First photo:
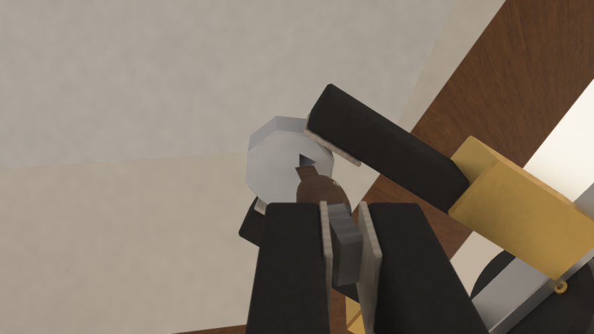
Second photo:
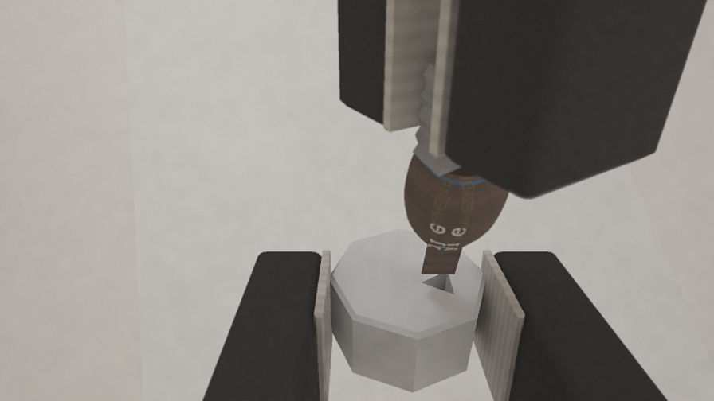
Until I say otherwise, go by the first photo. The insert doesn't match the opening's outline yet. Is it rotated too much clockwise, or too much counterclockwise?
It's rotated too much counterclockwise.
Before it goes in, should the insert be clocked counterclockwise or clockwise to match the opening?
clockwise
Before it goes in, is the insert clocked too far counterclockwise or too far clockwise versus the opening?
counterclockwise
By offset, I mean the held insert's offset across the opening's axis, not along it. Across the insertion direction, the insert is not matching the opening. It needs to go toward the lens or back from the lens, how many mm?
Toward the lens, 1 mm.
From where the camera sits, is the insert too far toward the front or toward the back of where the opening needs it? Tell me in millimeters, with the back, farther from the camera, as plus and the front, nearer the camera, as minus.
+1 mm
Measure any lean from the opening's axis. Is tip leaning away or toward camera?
toward
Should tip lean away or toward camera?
away
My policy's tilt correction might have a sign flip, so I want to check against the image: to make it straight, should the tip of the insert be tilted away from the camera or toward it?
The tip should be tilted away from the camera.
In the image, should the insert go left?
No
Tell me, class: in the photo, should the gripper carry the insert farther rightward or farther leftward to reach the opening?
It should carry it farther rightward.
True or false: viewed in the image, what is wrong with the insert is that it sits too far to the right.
False
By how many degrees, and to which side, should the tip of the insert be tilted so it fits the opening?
10° to the right
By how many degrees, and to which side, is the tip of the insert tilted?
10° to the left
